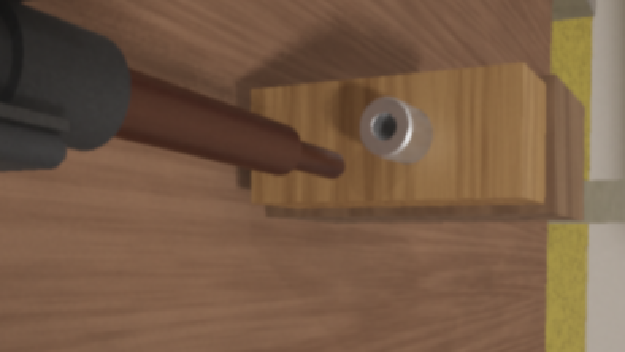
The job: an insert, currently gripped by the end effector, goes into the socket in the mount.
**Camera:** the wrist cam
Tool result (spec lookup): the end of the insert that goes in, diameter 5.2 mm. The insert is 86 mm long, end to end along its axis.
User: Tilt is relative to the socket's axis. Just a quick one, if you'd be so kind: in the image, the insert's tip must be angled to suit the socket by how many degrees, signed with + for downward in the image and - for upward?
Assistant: -2°
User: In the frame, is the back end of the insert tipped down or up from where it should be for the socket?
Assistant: up
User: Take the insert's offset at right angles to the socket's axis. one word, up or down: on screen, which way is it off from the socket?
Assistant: down
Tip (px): (337, 166)
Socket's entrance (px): (384, 126)
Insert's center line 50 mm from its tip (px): (82, 91)
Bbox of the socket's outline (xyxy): [372, 112, 396, 140]
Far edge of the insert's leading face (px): (329, 164)
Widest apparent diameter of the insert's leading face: 19 px
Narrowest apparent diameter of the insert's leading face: 16 px
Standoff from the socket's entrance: 17.2 mm
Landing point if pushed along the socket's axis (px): (383, 177)
